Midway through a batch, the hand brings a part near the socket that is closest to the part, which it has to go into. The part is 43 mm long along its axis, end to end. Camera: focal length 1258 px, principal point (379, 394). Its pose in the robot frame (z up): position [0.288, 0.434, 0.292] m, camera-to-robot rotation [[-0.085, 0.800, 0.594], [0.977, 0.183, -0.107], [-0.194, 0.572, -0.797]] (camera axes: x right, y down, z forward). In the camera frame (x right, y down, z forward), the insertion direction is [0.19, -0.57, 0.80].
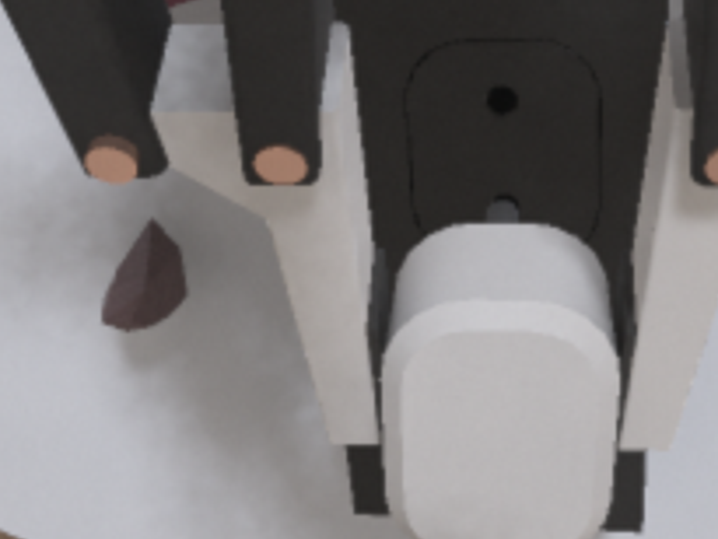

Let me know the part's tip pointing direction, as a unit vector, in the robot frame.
[0.07, -0.10, -0.99]

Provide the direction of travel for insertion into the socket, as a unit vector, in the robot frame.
[0.00, 0.00, -1.00]

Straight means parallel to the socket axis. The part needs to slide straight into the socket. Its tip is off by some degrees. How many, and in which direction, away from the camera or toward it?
4 degrees, away from the camera.

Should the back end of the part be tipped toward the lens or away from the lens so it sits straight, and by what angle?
Away from the lens, 4°

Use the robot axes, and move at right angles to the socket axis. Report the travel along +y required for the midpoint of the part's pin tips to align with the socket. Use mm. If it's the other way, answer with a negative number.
-4

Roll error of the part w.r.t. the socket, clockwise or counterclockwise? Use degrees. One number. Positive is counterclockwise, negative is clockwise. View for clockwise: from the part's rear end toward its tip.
-2

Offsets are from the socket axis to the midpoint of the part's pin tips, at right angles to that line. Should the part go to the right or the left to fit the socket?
It should go to the left.

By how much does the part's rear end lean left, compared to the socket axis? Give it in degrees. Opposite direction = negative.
-5
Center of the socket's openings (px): (503, 156)
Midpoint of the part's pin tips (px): (501, 277)
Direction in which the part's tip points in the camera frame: [0.09, -0.53, 0.84]
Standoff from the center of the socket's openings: 39 mm
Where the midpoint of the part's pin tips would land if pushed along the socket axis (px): (529, 159)
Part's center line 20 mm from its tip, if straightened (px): (482, 355)
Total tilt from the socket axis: 7°
